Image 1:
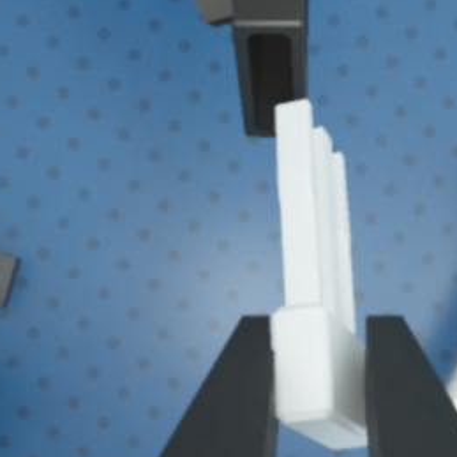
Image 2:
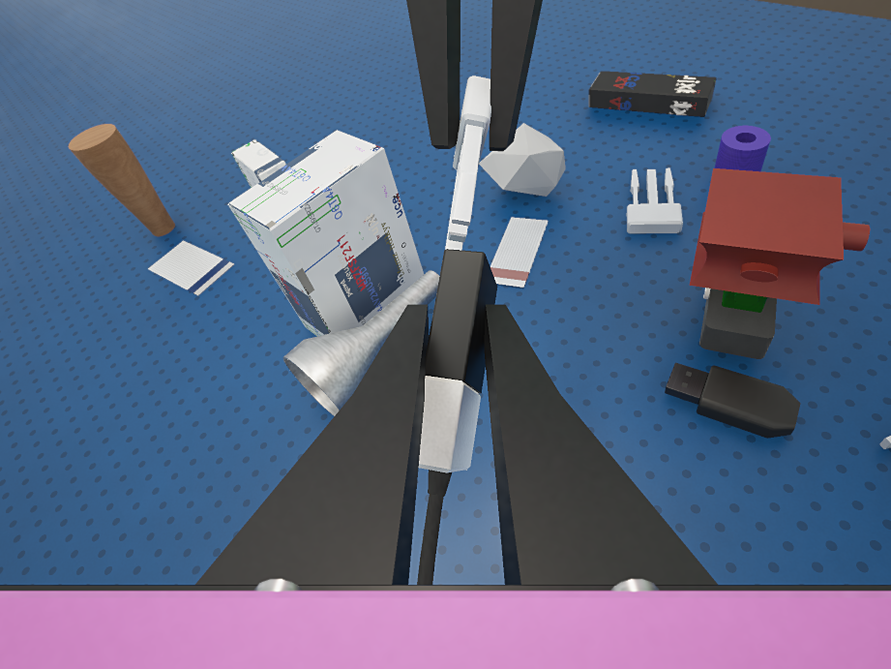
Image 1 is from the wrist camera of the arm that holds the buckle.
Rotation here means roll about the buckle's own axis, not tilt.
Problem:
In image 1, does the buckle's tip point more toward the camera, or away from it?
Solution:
Away
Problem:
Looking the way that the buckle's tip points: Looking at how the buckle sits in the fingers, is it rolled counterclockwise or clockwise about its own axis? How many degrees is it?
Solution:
Counterclockwise, 17°
